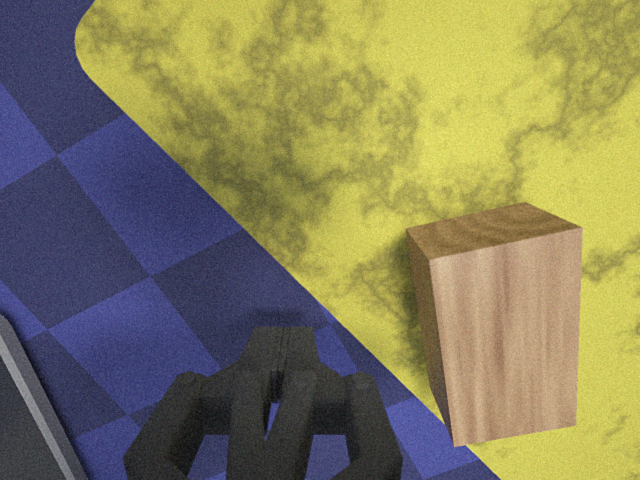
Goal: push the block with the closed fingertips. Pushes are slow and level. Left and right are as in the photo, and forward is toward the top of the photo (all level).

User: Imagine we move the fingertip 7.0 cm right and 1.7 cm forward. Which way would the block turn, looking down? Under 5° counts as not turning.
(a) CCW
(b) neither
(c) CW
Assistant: c

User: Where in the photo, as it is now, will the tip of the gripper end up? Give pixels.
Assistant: (501, 295)

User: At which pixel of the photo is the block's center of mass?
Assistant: (489, 325)
